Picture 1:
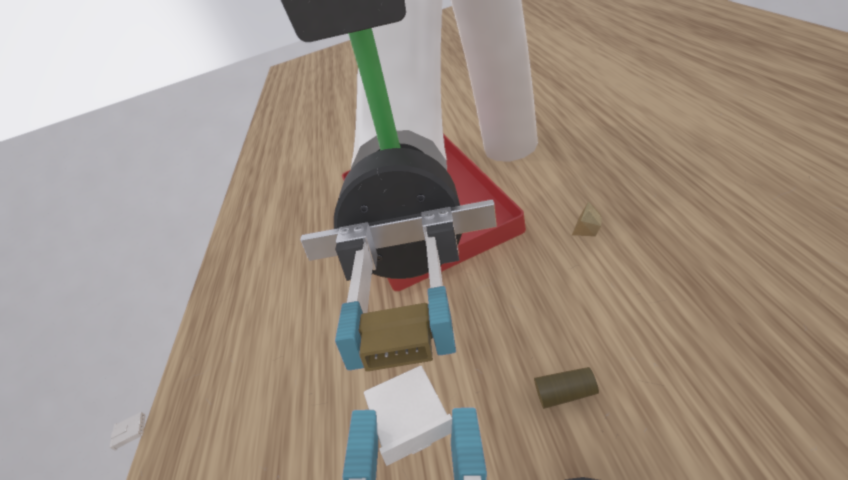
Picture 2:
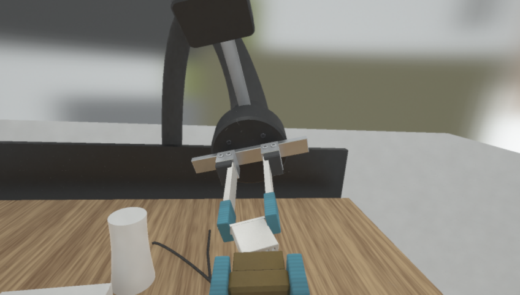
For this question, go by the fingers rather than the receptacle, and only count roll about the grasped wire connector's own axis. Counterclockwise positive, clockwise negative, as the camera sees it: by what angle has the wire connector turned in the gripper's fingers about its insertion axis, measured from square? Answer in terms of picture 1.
13°
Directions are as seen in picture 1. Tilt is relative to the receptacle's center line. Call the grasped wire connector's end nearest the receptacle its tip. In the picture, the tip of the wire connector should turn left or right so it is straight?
right
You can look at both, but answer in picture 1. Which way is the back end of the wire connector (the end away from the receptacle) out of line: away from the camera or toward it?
Toward it
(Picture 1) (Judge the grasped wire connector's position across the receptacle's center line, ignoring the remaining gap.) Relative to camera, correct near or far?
Near
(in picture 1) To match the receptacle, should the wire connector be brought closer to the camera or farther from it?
Closer
